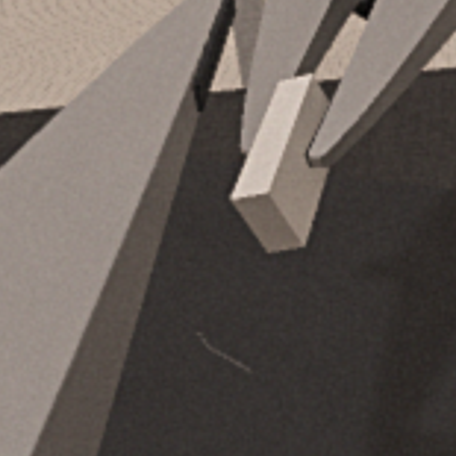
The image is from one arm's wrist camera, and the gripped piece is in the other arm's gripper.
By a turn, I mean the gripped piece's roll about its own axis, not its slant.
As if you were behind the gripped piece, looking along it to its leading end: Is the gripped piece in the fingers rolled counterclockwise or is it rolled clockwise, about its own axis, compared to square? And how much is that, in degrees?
Clockwise, 11 degrees
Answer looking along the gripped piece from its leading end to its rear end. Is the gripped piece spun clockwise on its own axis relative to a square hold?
No
